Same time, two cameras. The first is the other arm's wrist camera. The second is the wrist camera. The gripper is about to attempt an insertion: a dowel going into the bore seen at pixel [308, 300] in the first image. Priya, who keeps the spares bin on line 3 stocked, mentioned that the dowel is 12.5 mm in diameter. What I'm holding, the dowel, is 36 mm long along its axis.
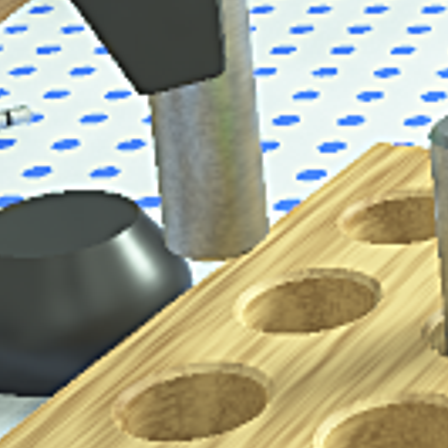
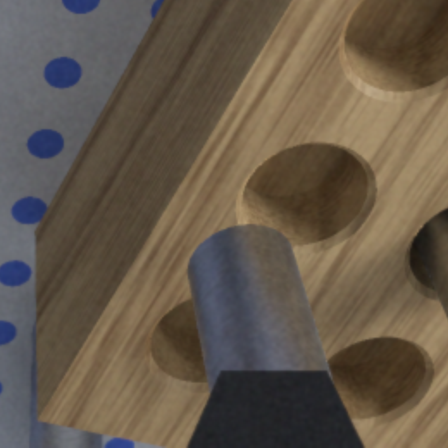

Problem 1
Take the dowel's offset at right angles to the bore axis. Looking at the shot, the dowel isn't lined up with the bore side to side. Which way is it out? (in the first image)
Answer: Left
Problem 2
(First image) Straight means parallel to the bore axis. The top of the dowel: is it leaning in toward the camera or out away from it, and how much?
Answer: In toward the camera, 2 degrees
